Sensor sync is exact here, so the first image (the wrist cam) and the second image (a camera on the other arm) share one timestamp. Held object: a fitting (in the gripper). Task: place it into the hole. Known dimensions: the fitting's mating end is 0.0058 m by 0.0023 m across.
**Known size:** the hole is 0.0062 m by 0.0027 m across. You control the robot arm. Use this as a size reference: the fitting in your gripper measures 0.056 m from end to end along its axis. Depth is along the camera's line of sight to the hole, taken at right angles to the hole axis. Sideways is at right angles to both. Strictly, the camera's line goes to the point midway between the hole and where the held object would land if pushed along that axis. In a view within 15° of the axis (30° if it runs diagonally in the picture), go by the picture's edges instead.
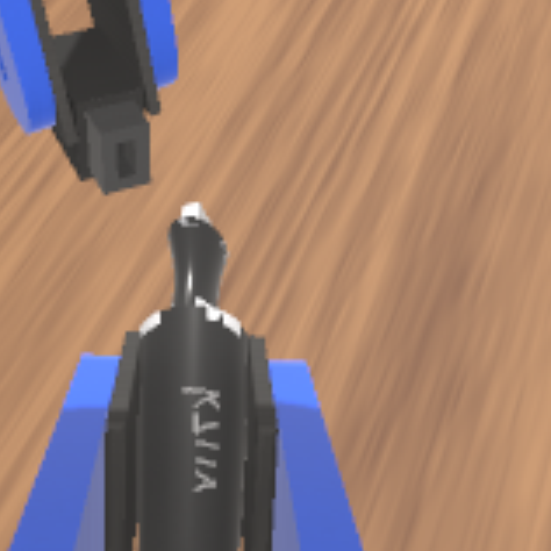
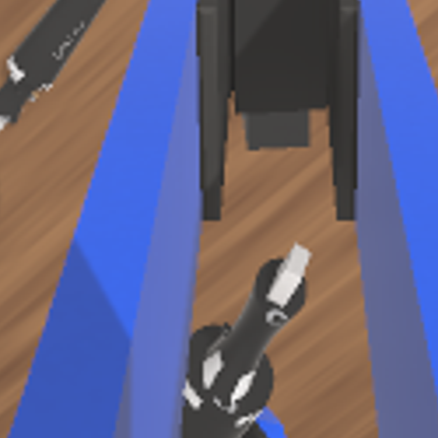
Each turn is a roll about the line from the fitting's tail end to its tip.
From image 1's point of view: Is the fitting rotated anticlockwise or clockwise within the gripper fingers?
anticlockwise

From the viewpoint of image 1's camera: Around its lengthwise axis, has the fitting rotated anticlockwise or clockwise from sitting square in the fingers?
anticlockwise

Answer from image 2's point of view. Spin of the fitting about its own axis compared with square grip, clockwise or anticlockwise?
clockwise
